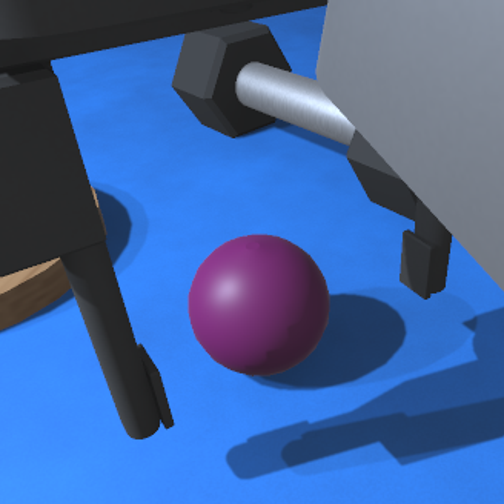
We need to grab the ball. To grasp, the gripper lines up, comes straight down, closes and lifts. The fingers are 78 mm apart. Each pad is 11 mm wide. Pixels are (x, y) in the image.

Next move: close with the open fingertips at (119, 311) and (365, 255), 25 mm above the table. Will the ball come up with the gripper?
Yes
